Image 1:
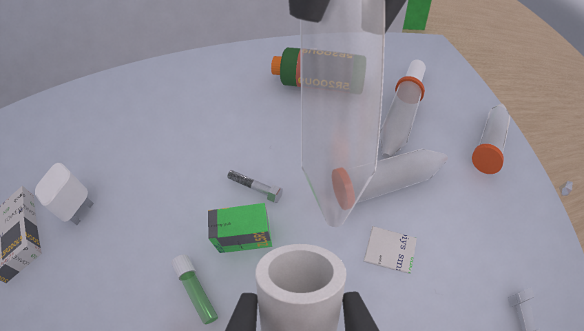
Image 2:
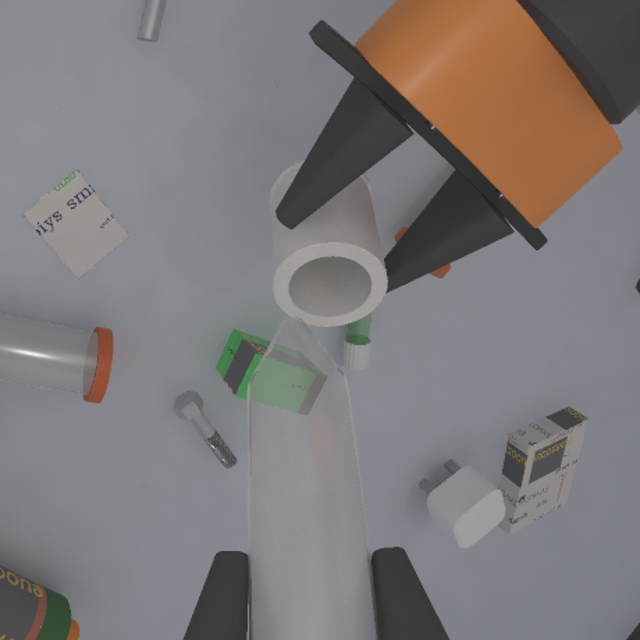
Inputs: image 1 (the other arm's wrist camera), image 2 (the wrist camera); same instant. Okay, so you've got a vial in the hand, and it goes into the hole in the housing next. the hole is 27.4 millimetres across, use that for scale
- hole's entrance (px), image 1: [300, 269]
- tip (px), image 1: [334, 222]
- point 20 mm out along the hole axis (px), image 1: [302, 230]
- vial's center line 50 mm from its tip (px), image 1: [341, 92]
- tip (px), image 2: [293, 324]
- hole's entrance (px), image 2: [330, 288]
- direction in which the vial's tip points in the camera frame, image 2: [-0.04, -0.70, 0.71]
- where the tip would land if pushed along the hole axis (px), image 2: [291, 276]
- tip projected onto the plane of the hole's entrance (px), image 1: [330, 262]
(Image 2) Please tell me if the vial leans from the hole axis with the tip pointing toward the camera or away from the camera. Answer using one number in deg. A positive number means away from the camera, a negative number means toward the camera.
1
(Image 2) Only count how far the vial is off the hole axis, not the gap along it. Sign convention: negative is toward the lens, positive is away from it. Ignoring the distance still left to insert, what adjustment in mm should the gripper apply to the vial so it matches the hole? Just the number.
6
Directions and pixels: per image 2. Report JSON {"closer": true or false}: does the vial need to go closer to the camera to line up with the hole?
{"closer": false}
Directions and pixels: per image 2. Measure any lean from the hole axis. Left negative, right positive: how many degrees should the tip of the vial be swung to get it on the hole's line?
2°
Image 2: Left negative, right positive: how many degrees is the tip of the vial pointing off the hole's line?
-2°
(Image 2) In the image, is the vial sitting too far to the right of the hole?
No
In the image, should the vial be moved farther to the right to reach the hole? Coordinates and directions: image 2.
Yes
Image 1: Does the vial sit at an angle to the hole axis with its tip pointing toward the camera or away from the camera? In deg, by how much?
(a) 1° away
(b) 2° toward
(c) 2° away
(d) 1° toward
c
